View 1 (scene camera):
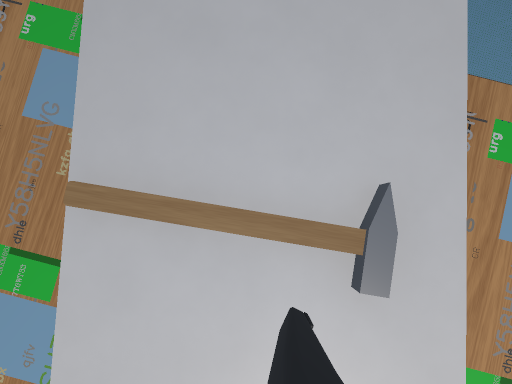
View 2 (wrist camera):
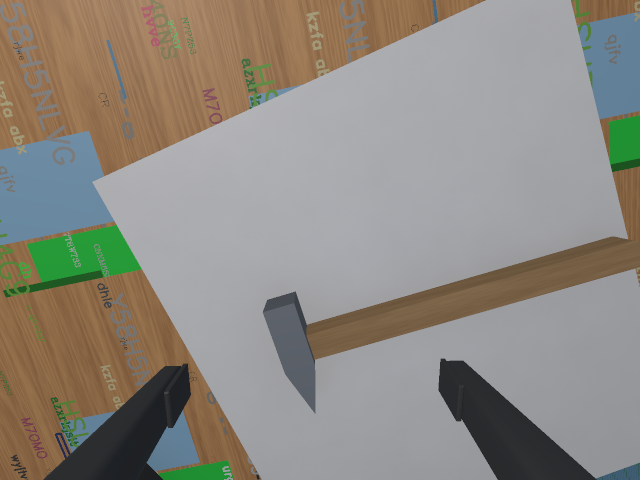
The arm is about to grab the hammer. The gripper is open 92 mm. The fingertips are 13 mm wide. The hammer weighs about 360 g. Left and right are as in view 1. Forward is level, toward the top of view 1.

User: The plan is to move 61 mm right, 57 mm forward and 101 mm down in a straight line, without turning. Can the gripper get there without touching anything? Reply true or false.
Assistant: true
